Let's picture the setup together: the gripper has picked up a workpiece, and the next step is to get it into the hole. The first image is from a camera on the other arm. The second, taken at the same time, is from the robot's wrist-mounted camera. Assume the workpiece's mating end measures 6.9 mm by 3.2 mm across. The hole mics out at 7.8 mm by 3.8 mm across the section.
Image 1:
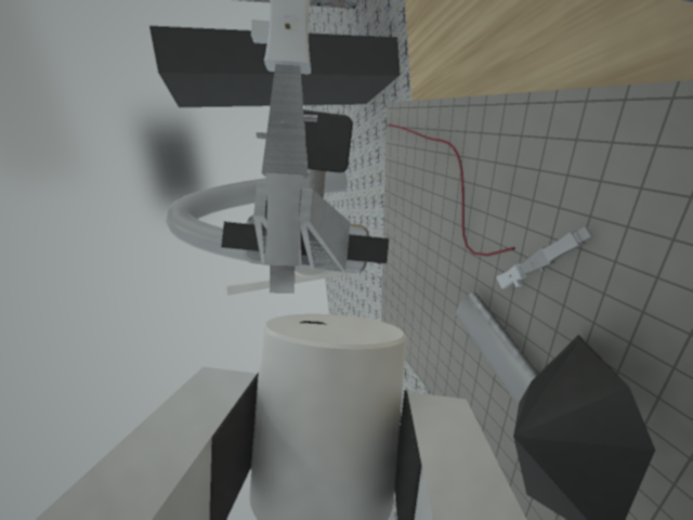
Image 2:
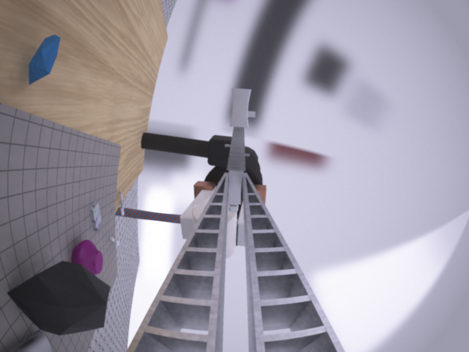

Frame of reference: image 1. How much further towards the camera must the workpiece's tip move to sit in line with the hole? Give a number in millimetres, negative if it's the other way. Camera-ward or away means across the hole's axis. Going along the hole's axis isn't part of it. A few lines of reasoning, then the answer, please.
Image 1: tip at (282, 292), hole at (313, 322)
Image 2: tip at (233, 211), hole at (221, 212)
Let g be the gap along the axis, d the offset away from image 1's camera, and s the offset to the right in image 1
s ≈ -8.8 mm
In image 1 it looks 7.7 mm out along the axis: 0.98 g + 0.19 d + 0.01 s = 7.7
In image 2 it looks 0.7 mm out along the axis: 0.8 g - 0.59 d = 0.7
Solving: g = 6.5 mm, d = 7.6 mm
So: 7.6
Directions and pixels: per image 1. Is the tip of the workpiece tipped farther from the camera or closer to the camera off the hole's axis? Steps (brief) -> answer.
Tip at (282, 292)
50 mm back along its center line: (287, 107)
If it were straight, that would be at (296, 114)
The difference has a component of 6.5 px closer to the camera
At about 1.61 px/mm, that's 6.5 / 1.61 = 4.0 mm
Its tail end leans asin(4.0 / 50) = 5° that way, so its tip points farther from the camera
So: farther
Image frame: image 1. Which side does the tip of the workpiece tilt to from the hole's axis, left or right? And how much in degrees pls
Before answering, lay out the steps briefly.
Tip at (282, 292)
50 mm back along its center line: (287, 107)
If it were straight, that would be at (296, 114)
The difference has a component of 8.9 px left
At about 3.72 px/mm, that's 8.9 / 3.72 = 2.4 mm
Its tail end leans asin(2.4 / 50) = 3° that way, so its tip points right
So: 3° right
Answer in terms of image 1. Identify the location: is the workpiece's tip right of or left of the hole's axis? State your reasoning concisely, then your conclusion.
Tip at (282, 292), hole at (313, 322)
Gap along the axis ≈ 6.5 mm
Pushed straight in, it lands at (280, 315)
Its miss has a component of 32.6 px left
Scale that way ≈ 3.73 px/mm
Offset = 32.6 / 3.73 = 8.7 mm
So: left
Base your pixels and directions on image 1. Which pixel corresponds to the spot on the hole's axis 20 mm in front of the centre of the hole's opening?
(319, 246)
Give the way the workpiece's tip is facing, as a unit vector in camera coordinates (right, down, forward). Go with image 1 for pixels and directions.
[-0.04, 1.00, 0.09]
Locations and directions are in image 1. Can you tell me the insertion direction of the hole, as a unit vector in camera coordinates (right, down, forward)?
[-0.08, 1.00, 0.00]
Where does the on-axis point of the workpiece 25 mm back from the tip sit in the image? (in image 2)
(235, 179)
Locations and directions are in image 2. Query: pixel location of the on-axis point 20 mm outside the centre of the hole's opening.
(220, 190)
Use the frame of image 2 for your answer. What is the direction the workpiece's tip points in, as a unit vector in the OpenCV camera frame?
[-0.06, 0.94, 0.35]
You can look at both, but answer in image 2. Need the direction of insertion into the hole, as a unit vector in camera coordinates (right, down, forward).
[-0.02, 0.91, 0.42]
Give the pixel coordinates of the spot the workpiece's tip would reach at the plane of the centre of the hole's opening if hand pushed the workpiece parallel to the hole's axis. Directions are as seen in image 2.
(233, 218)
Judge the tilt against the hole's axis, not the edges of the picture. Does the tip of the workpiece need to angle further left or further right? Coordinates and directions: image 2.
Further right
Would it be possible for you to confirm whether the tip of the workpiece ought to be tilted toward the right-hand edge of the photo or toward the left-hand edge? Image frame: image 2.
It ought to be tilted toward the right-hand edge.
